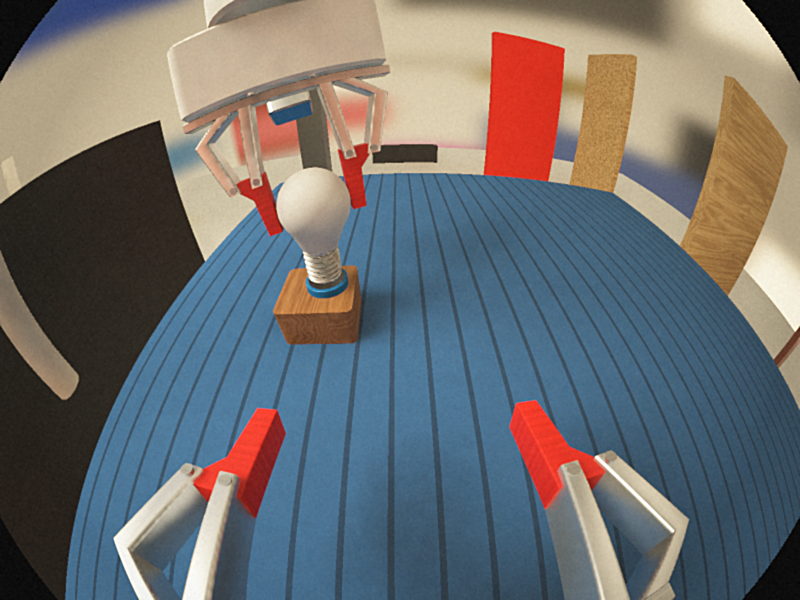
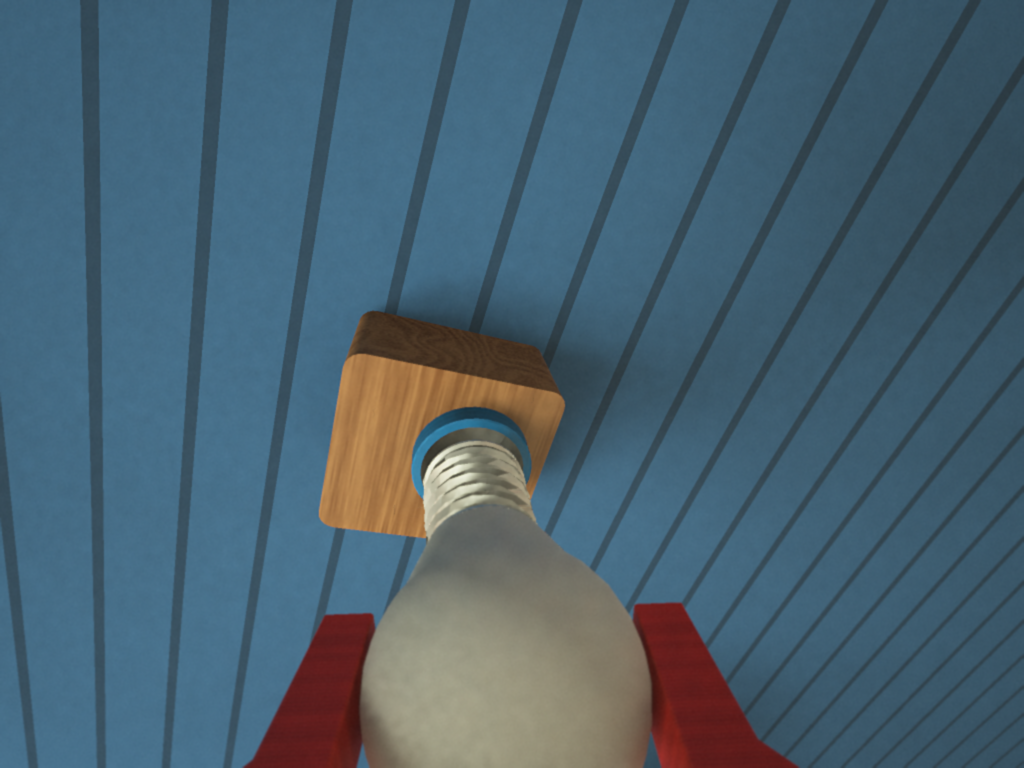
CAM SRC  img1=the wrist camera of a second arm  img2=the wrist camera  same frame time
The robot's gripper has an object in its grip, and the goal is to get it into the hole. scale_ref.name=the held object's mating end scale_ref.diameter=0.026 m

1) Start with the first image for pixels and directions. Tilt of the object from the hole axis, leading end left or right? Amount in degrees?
left, 1.4 degrees
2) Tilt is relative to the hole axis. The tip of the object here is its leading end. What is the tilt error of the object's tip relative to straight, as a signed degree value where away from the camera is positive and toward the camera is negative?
+1.8°
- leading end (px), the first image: [325, 273]
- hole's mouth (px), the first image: [326, 277]
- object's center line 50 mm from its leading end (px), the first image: [314, 212]
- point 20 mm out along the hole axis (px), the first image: [321, 255]
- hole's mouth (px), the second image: [472, 471]
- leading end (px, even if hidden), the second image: [473, 477]
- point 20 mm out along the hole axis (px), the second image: [478, 522]
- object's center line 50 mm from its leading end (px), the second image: [501, 653]
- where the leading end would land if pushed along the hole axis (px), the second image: [472, 469]
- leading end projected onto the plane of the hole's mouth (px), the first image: [326, 277]
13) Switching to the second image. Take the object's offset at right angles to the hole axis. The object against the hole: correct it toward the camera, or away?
away
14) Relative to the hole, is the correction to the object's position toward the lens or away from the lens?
Away from the lens
